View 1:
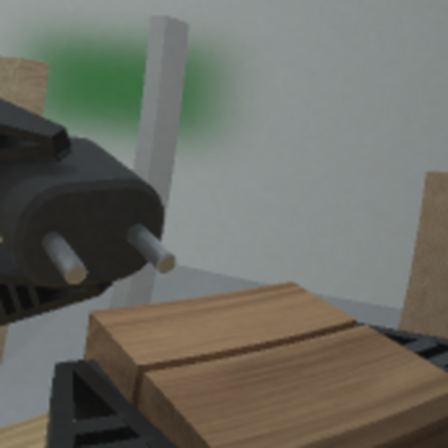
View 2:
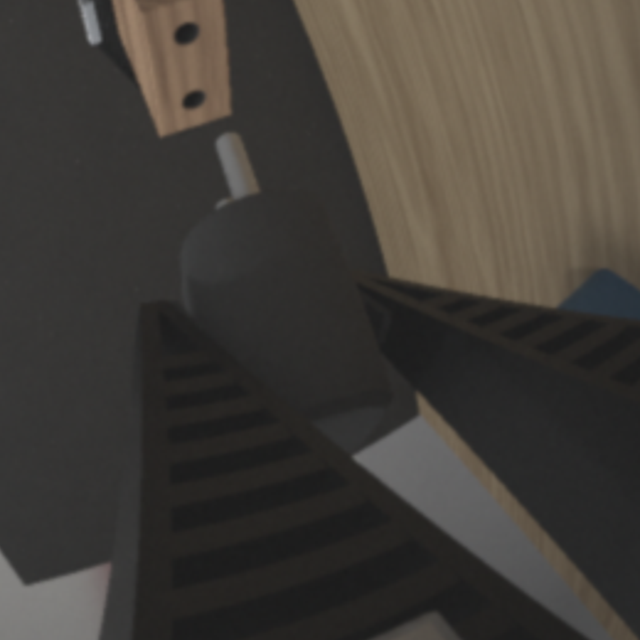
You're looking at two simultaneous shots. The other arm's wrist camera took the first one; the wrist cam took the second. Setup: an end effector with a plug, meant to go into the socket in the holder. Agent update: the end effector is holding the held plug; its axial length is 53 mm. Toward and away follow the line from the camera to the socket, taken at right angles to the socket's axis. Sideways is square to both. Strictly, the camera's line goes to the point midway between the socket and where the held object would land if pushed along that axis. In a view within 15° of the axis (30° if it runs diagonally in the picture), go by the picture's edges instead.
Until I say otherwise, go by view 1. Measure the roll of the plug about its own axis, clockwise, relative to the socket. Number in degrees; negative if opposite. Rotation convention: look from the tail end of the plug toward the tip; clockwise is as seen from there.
+1

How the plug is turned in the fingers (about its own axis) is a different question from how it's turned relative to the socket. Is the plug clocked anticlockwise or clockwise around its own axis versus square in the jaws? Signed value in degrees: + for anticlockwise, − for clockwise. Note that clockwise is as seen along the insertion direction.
+20

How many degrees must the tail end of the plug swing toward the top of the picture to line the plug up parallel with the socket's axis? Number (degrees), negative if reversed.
-4

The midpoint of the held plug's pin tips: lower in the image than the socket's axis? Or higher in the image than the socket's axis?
Higher

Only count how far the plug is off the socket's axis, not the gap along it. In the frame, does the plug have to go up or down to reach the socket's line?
It has to go down in the frame.
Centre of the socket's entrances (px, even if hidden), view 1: [188, 346]
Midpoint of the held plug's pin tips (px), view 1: [123, 270]
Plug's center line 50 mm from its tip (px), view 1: [49, 186]
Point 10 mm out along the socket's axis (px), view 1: [161, 321]
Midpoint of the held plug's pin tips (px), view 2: [226, 173]
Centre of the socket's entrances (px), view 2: [190, 68]
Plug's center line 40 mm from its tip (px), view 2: [283, 371]
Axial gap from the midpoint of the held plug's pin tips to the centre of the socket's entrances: 29.1 mm
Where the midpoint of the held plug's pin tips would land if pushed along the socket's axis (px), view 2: [181, 74]
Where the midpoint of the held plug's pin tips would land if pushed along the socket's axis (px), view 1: [195, 333]

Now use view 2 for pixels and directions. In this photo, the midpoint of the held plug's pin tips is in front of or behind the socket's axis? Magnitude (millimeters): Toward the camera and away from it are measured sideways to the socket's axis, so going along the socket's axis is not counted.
Behind, 0.2 mm
